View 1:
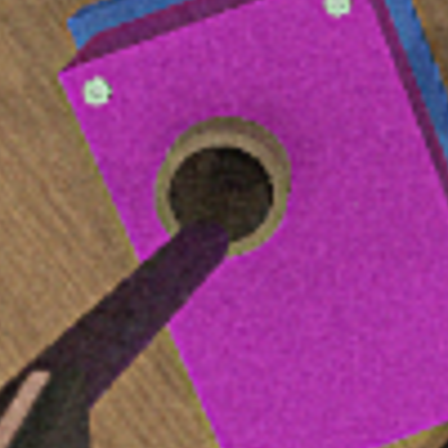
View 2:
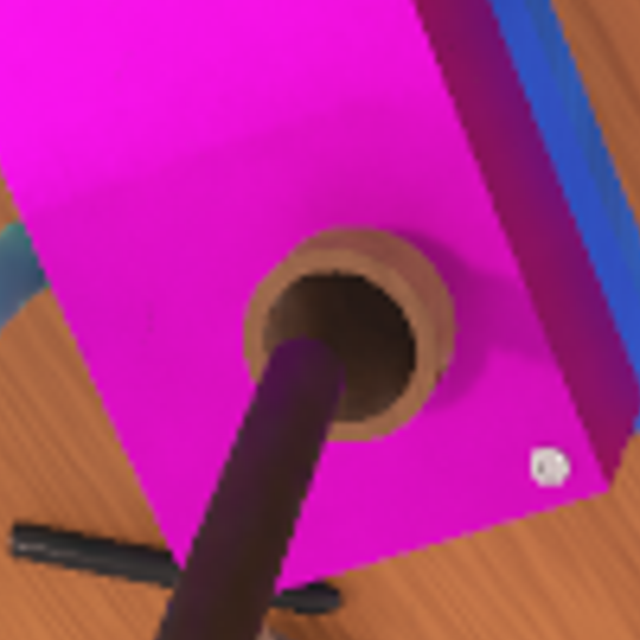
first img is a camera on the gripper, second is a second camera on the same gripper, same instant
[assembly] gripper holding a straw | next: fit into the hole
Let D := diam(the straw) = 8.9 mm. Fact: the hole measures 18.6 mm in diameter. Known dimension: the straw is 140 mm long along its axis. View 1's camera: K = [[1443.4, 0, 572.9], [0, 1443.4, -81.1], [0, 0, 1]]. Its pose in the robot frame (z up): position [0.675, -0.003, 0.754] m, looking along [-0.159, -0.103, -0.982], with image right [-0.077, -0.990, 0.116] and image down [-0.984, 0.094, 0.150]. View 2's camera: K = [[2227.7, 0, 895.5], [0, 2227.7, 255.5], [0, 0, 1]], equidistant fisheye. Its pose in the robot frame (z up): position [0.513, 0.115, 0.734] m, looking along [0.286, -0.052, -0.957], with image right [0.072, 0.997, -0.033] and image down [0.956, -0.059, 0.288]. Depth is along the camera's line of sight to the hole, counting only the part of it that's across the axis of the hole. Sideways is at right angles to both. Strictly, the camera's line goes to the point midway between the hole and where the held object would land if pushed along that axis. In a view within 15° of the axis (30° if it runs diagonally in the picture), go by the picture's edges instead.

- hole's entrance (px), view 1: (221, 194)
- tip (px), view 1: (202, 244)
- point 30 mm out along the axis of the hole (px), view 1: (198, 258)
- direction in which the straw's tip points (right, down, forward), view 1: [-0.04, 0.01, 1.00]
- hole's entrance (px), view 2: (338, 347)
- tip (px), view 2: (305, 373)
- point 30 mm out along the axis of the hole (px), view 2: (262, 442)
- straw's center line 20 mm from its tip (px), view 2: (269, 470)
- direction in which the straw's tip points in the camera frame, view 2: [-0.05, -0.43, 0.90]
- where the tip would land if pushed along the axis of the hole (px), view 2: (346, 324)
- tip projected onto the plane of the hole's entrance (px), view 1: (215, 210)
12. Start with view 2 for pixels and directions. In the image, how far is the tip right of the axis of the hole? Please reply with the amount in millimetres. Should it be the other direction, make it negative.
1.1
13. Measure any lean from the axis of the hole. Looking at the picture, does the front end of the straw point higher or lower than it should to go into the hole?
higher
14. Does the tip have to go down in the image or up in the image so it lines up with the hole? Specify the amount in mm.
down, 2.8 mm
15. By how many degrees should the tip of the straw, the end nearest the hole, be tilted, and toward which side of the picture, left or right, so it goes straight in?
4° to the right
